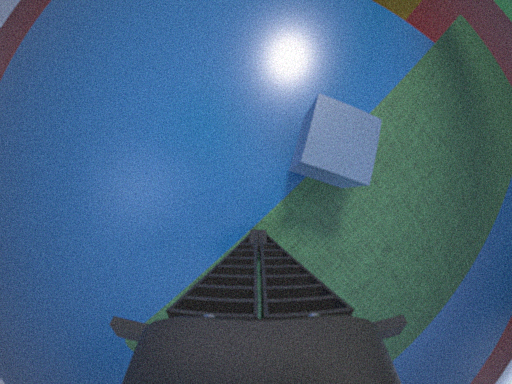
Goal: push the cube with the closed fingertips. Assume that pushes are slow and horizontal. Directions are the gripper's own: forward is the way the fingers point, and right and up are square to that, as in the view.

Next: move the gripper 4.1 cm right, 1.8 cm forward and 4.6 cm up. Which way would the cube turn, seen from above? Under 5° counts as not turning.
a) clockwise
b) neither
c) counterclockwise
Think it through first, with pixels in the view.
The push goes from (257, 236) to (316, 165).
In the view, it goes mostly up.
The center of mass is at (333, 146). Projected to the push's height, it's at (325, 150).
The push's line passes through the center of mass.
Pushing up, through the center of mass, slides it with almost no turn.
Answer: b

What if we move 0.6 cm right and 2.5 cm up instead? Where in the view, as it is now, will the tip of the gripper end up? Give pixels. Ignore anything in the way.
(268, 203)

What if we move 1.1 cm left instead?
(241, 236)
